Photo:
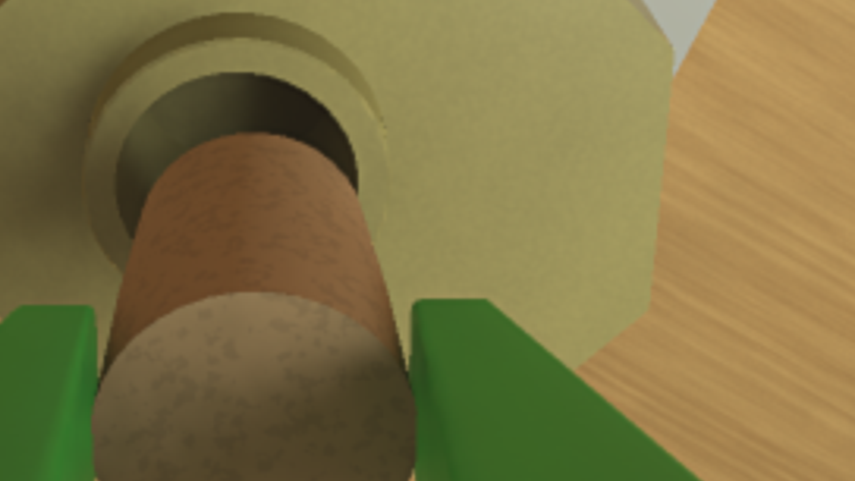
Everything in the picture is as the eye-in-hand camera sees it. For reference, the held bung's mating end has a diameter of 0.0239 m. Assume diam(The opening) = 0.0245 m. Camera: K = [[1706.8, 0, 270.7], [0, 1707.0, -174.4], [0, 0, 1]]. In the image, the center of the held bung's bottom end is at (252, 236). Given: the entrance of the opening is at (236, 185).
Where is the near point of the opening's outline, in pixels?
(236, 71)

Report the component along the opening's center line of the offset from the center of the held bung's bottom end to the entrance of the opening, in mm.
10.7 mm

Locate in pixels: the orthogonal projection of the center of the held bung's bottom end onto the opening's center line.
(236, 237)

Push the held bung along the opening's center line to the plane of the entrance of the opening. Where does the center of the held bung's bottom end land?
(251, 184)

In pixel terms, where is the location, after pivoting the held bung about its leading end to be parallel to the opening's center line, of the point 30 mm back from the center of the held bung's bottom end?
(254, 425)
